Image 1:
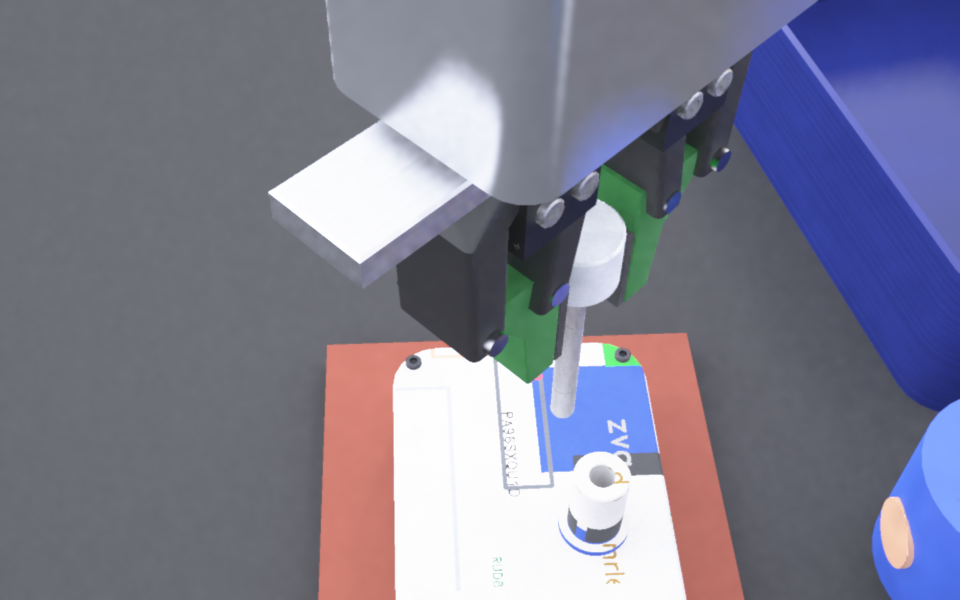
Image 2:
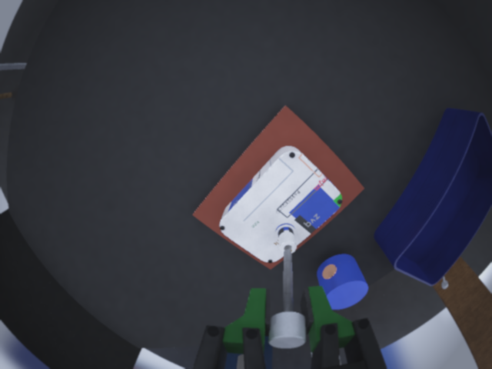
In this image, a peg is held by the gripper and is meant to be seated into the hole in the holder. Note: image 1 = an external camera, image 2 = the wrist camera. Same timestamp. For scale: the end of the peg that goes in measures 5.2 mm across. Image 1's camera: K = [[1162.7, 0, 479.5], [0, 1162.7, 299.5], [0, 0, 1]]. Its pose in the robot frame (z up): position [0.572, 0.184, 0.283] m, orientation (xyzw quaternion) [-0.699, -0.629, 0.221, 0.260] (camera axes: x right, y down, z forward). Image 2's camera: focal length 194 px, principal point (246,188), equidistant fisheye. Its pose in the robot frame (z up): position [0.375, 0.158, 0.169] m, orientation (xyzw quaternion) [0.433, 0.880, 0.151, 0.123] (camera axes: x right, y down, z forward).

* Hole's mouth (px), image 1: (602,475)
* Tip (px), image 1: (562,408)
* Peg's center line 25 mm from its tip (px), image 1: (568,344)
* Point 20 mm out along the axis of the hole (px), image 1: (611,426)
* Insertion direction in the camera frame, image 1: [-0.02, 0.64, 0.77]
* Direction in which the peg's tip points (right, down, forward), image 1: [0.01, 0.59, 0.81]
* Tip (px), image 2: (287,252)
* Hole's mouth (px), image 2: (287,248)
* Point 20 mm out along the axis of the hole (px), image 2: (290,266)
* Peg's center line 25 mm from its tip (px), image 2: (288,282)
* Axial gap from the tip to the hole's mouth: 18.1 mm
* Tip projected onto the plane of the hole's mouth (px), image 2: (285,236)
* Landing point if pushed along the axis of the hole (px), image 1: (556,452)
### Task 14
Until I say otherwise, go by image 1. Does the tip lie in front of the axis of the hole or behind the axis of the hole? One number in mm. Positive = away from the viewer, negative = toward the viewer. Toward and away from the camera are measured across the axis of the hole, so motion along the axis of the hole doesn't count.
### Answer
+4.0
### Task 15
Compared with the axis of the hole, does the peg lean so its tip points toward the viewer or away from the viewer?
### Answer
Away
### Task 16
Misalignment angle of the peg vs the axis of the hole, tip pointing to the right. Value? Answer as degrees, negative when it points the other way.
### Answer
+1
